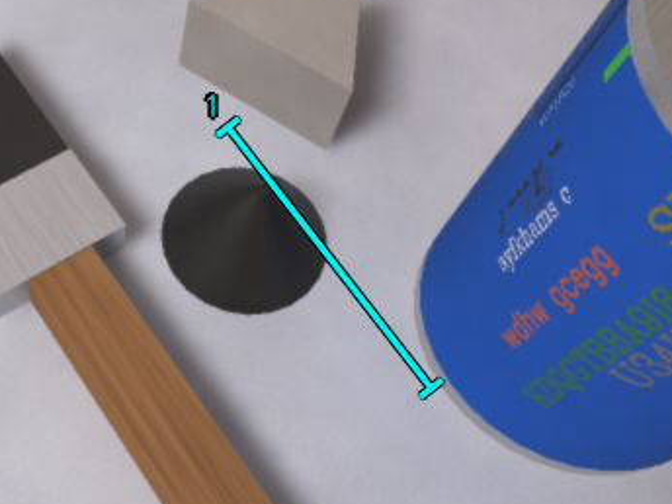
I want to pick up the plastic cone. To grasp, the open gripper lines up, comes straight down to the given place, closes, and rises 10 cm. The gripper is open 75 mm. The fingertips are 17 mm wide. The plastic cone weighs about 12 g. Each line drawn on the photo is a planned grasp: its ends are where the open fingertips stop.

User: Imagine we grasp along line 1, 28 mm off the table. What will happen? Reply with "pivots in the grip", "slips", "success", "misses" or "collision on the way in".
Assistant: misses
